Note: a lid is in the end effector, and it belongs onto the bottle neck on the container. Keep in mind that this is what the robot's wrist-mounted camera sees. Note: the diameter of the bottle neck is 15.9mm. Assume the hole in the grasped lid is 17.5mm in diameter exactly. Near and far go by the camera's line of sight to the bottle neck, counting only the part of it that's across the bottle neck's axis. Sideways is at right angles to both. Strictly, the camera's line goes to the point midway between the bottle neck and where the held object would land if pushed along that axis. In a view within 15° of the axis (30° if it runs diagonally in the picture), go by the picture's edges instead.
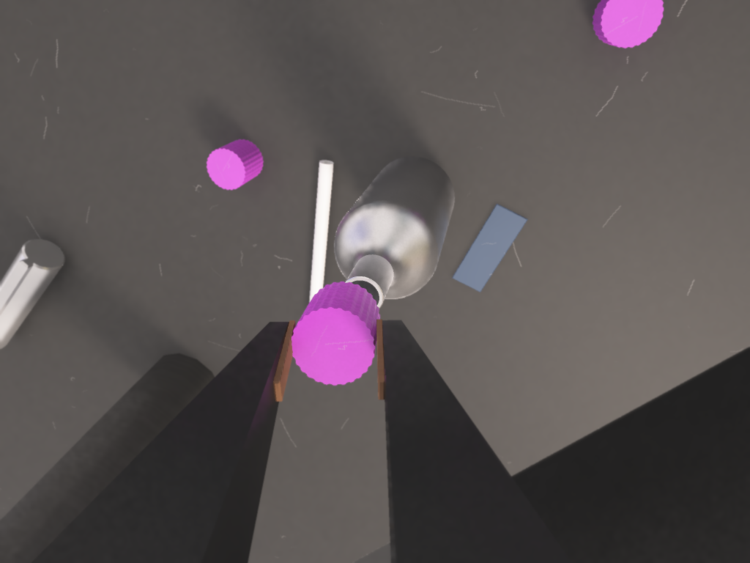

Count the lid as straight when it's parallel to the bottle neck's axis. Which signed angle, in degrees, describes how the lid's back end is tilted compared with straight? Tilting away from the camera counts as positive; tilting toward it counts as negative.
-14°

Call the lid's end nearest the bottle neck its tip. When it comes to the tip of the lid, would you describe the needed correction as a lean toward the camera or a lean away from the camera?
Toward

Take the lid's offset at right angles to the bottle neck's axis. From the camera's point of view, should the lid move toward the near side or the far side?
Toward the far side.

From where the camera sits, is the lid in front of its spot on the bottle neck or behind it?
in front

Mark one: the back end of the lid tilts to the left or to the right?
right

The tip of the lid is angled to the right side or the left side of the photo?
It is angled to the left side.
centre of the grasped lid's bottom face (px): (343, 316)
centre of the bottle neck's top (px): (362, 296)
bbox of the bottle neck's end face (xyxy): [341, 276, 383, 314]
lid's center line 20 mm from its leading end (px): (334, 341)
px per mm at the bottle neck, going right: 2.7
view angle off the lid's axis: 22 degrees
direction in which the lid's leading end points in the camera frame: [0.07, -0.29, 0.95]
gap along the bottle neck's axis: 0.0256 m
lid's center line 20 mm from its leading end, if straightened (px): (323, 352)
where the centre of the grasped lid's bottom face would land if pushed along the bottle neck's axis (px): (363, 279)
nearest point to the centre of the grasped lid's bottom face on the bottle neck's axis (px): (342, 334)
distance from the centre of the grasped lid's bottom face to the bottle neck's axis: 0.0070 m
